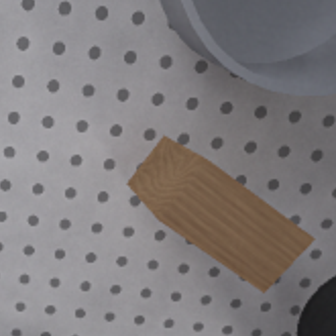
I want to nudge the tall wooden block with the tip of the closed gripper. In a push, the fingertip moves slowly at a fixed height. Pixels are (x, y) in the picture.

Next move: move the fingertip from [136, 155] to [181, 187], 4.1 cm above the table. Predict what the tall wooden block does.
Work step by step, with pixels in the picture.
In the picture, it goes mostly right.
The center of mass is at [210, 208]. Projected to the push's height, it's at [217, 213].
The push's line passes through the center of mass.
Pushing right, through the center of mass, slides it with almost no turn.
Answer: It slides along with almost no turn.
